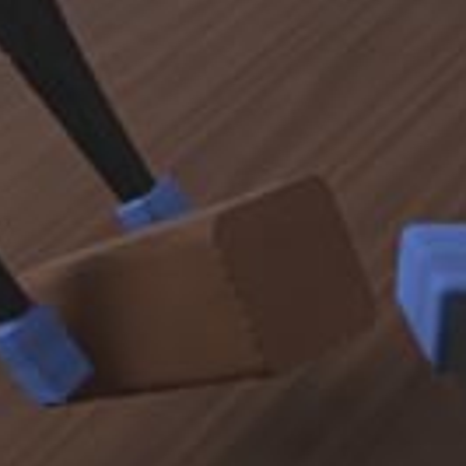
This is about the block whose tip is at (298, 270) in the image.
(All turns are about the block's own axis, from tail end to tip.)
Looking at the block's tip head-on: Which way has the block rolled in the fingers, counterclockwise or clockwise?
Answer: clockwise

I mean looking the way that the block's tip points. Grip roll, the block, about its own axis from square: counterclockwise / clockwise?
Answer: counterclockwise

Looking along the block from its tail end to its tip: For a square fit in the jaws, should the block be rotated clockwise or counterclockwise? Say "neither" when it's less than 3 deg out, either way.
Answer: clockwise

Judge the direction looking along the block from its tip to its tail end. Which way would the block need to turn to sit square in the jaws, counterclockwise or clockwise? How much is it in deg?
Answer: 18 deg counterclockwise
